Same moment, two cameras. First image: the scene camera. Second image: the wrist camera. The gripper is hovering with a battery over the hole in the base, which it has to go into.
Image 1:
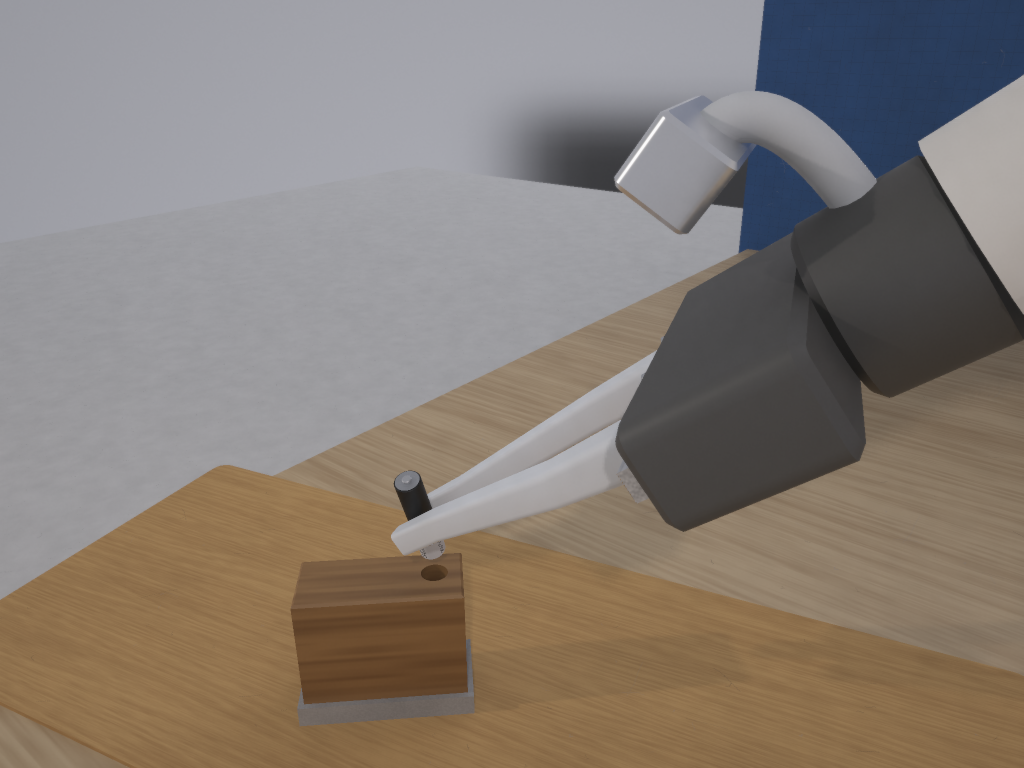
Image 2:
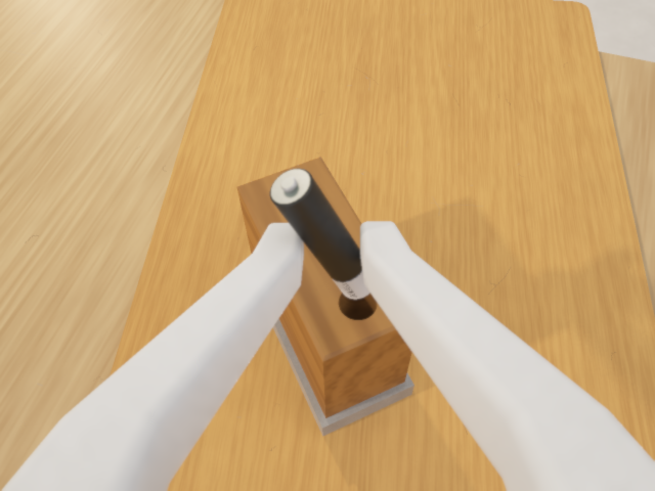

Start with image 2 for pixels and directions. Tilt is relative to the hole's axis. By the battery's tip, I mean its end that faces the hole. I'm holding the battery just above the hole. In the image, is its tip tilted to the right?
Yes

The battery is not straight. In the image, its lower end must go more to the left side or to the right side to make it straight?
left

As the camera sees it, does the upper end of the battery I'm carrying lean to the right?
No
